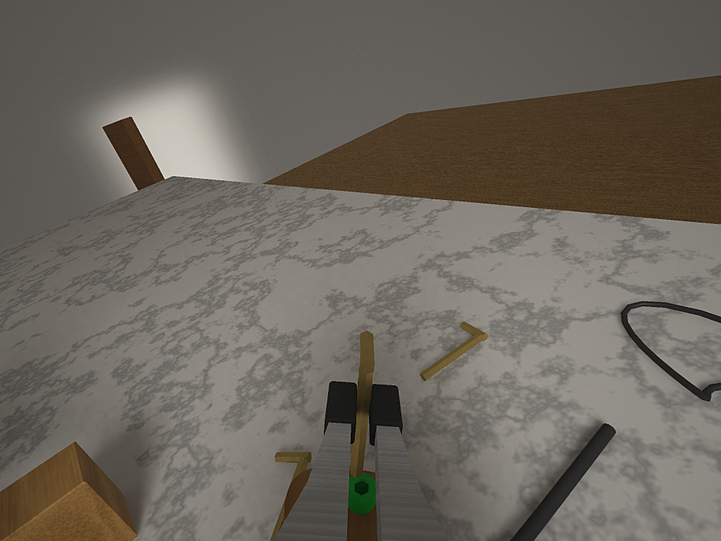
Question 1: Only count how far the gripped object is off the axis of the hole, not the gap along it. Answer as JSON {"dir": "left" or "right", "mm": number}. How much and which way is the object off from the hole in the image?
{"dir": "left", "mm": 2.5}
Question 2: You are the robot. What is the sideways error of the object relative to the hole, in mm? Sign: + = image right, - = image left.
-2.5 mm
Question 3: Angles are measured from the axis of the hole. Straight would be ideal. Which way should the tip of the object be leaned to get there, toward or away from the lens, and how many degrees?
Away from the lens, 8°
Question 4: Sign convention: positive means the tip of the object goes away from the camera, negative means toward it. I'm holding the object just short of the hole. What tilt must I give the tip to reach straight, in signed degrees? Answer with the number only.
8
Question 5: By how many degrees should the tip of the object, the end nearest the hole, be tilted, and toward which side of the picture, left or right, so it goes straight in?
2° to the right
